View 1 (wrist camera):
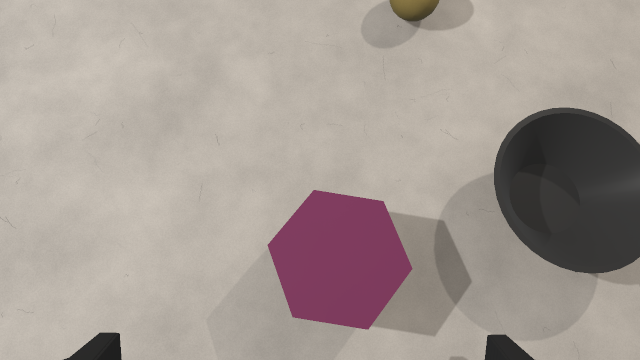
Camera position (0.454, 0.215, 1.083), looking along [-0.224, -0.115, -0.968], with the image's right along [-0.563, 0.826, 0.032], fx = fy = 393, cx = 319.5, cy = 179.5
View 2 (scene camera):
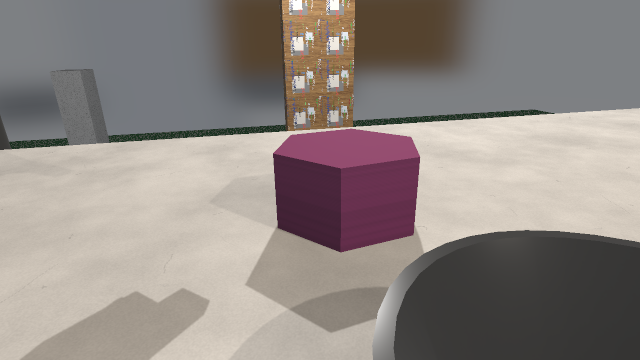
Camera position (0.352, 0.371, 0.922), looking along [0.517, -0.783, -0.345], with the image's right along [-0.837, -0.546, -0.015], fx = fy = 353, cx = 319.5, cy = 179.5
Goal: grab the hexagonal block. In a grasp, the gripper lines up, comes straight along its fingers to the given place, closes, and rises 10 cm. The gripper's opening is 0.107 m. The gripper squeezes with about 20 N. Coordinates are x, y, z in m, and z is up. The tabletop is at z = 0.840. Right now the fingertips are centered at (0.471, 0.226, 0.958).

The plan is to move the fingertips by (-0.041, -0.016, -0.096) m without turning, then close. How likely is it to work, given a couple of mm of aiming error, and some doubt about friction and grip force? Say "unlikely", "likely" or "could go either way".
likely

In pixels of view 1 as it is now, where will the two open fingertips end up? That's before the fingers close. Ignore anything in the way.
(228, 238) and (419, 240)

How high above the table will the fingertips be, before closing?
0.023 m

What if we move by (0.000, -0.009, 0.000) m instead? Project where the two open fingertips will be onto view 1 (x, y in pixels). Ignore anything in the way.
(97, 334) and (458, 335)

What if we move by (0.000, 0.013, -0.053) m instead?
(204, 349) and (457, 350)

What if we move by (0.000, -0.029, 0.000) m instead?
(47, 294) and (403, 297)

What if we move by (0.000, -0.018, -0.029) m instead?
(121, 309) and (410, 312)

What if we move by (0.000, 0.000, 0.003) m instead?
(116, 354) and (489, 356)

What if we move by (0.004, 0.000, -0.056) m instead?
(174, 338) and (424, 339)
